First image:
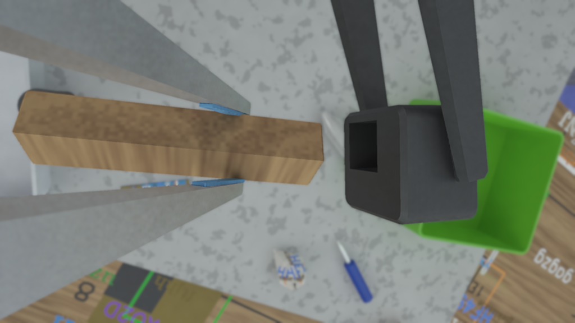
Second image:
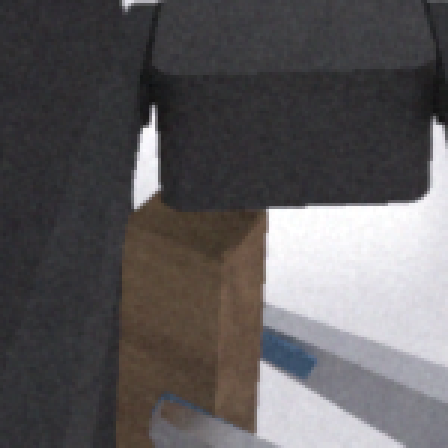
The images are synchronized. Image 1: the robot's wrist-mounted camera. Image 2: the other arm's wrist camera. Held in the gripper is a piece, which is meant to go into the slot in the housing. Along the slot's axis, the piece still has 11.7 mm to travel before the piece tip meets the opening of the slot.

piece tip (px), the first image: (315, 155)
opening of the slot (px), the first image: (362, 146)
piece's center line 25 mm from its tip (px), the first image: (241, 148)
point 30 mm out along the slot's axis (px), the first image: (270, 148)
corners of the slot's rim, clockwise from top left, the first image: (349, 123), (376, 120), (377, 172), (349, 168)
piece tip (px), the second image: (198, 211)
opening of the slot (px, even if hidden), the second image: (268, 159)
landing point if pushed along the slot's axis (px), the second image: (195, 149)
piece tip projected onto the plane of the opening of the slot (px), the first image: (347, 154)

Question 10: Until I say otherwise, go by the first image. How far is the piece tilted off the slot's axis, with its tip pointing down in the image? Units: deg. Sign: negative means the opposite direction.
7

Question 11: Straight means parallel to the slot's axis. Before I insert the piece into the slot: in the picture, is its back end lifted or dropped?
Lifted

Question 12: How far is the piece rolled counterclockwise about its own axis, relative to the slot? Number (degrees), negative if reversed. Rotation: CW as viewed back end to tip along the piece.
30

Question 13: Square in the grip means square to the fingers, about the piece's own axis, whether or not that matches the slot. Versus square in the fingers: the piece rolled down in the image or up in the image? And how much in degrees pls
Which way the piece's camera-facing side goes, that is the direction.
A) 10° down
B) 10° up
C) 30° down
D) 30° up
D

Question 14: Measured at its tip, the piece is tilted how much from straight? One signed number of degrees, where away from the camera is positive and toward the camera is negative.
-4°

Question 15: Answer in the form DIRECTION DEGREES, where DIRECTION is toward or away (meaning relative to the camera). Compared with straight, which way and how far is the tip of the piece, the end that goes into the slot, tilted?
toward 4

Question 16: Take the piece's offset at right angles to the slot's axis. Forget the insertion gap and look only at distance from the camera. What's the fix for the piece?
Move it toward the camera.

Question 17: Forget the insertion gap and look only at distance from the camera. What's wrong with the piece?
Too far from the camera.
